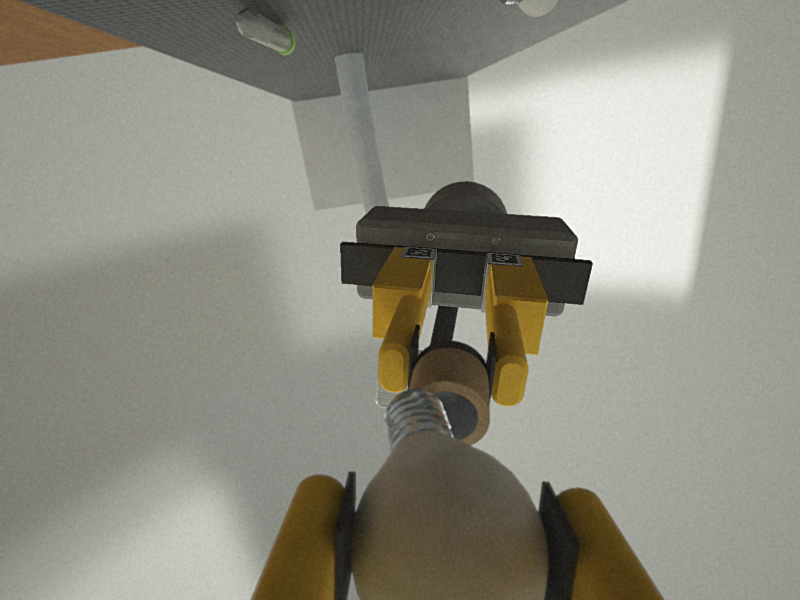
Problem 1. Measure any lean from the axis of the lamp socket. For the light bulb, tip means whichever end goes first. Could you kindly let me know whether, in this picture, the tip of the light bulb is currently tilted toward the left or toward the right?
The tip is tilted toward the left.
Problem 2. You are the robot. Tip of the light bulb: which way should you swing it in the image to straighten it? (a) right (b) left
a
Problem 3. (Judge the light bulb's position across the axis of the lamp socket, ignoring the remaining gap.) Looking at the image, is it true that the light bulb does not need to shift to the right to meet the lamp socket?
No
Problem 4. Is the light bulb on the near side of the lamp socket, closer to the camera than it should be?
Yes
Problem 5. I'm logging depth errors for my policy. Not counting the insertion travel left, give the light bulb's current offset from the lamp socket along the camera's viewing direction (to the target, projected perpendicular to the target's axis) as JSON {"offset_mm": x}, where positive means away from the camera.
{"offset_mm": -1.9}
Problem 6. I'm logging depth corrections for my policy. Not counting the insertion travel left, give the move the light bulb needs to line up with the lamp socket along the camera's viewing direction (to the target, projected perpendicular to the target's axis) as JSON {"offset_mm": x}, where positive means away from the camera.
{"offset_mm": 1.9}
